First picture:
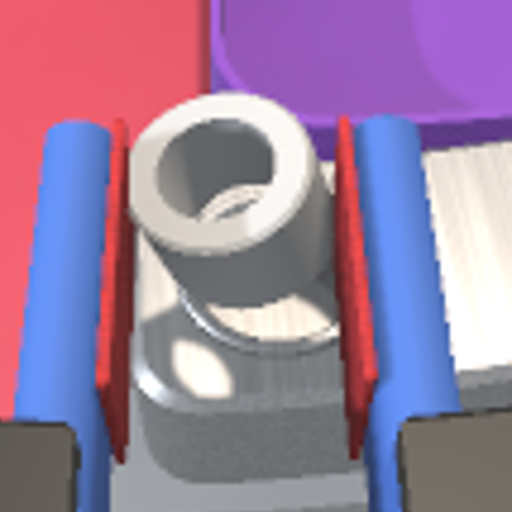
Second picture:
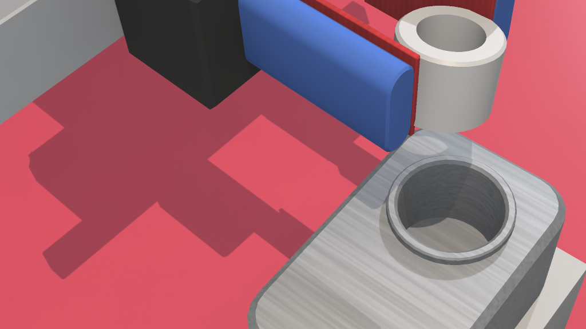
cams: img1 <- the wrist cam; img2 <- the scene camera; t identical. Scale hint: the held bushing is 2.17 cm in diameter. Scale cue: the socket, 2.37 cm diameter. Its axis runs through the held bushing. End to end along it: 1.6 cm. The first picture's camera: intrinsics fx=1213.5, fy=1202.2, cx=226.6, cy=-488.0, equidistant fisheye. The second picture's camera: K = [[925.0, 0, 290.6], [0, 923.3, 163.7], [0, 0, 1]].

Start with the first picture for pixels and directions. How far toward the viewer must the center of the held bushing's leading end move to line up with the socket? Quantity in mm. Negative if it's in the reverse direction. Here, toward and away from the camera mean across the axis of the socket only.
-9

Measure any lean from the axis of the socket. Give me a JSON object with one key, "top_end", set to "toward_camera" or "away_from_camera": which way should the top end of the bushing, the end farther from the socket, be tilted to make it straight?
{"top_end": "away_from_camera"}

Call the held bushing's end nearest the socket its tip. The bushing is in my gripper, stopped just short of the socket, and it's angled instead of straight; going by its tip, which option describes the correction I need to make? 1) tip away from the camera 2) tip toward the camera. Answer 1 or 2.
2

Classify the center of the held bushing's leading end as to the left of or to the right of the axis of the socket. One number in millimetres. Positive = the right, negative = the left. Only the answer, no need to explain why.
-4

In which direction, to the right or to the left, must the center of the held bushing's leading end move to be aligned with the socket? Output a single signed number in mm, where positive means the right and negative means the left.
4
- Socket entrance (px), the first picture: [278, 266]
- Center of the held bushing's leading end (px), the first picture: [248, 231]
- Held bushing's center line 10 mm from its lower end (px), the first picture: [228, 193]
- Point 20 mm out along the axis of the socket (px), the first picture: [281, 191]
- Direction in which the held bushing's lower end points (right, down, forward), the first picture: [0.24, 0.86, 0.46]
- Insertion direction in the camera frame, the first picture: [0.01, 0.91, 0.41]
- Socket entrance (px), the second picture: [451, 204]
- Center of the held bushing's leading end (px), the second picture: [438, 100]
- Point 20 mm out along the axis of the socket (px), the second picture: [459, 148]
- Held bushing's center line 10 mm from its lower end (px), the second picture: [446, 59]
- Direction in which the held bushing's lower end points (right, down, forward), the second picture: [-0.05, 0.76, 0.64]
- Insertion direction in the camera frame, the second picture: [0.06, 0.61, 0.79]
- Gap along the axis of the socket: 25 mm
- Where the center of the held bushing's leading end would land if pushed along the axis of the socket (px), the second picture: [431, 171]
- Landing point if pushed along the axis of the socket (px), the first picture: [248, 320]

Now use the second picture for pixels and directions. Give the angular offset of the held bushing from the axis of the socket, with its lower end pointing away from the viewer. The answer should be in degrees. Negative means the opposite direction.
-13.3
